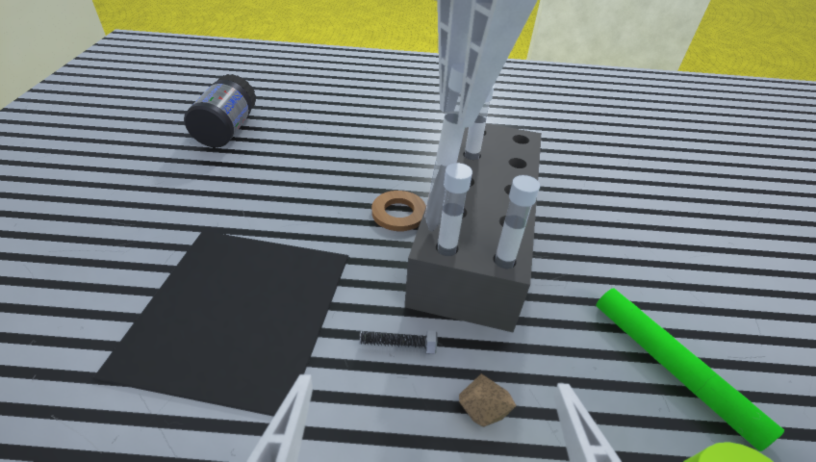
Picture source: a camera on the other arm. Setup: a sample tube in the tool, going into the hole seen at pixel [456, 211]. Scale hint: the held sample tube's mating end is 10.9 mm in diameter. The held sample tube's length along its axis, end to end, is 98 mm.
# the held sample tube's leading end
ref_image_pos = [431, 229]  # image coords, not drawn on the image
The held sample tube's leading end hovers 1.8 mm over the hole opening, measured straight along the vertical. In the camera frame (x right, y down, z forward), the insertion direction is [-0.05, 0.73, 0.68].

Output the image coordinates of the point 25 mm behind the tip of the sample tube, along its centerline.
[438, 196]
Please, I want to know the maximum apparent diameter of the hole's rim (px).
21
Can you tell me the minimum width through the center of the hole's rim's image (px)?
13
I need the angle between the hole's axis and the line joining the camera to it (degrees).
50.0
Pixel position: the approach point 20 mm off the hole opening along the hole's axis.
[460, 186]
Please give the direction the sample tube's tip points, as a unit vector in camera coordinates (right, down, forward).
[-0.13, 0.75, 0.65]
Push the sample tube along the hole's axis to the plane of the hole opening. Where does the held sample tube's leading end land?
[431, 232]
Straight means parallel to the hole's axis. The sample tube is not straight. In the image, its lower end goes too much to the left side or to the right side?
left
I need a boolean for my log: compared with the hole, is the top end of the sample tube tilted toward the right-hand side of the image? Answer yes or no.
yes
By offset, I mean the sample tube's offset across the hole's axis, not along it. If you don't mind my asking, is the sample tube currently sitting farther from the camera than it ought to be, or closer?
closer
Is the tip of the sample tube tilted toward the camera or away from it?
toward
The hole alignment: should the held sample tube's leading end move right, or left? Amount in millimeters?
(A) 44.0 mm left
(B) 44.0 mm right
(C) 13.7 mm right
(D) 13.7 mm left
C
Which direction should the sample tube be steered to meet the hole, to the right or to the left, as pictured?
It should be steered to the right.
